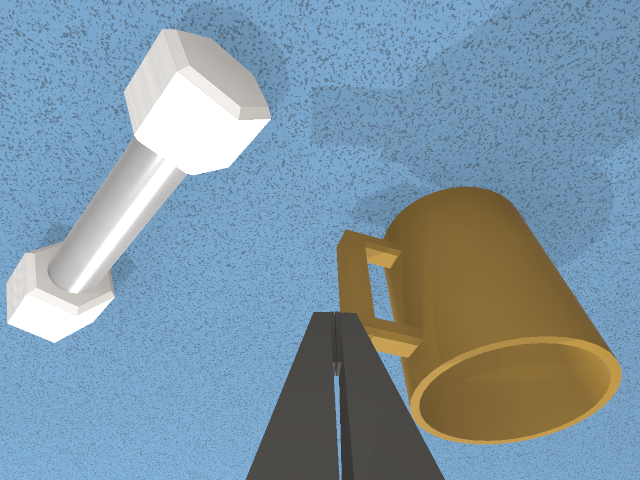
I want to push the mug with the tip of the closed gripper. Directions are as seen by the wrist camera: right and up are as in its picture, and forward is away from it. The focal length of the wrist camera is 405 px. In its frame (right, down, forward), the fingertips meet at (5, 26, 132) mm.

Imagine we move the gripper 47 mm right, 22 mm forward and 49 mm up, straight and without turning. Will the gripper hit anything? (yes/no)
no

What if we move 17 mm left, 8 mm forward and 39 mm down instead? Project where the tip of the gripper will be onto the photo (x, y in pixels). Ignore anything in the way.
(284, 426)

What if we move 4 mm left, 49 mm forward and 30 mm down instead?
(321, 365)

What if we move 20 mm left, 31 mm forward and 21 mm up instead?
(282, 251)

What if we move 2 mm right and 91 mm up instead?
(341, 38)
